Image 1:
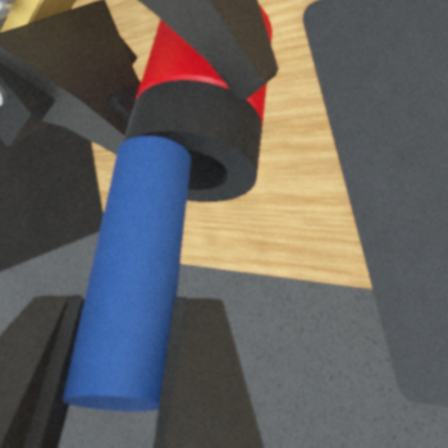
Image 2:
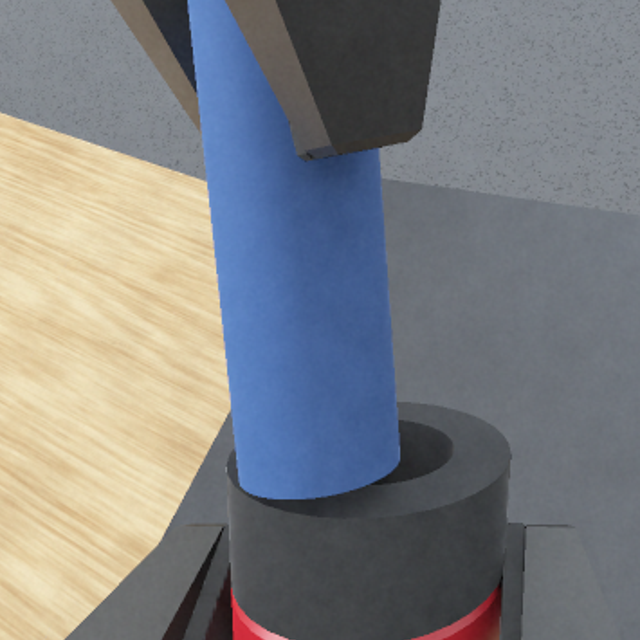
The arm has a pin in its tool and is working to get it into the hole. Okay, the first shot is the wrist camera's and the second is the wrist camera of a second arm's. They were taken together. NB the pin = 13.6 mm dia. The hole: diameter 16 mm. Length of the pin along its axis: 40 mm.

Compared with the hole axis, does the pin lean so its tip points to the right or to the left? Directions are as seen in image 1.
left
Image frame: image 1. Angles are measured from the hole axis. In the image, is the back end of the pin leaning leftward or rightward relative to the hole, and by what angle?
Rightward, 4°
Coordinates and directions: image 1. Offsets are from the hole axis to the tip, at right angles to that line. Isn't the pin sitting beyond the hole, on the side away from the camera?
No
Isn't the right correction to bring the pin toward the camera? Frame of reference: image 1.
No
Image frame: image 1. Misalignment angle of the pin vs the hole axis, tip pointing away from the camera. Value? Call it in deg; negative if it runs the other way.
4
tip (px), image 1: (154, 158)
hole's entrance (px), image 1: (188, 170)
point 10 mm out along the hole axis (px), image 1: (179, 216)
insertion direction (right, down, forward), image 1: [0.12, -0.82, 0.56]
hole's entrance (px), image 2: (375, 448)
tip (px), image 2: (322, 465)
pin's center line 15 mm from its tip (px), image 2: (307, 298)
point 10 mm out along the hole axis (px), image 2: (375, 353)
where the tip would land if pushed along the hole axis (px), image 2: (322, 486)
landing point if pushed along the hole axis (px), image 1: (156, 148)
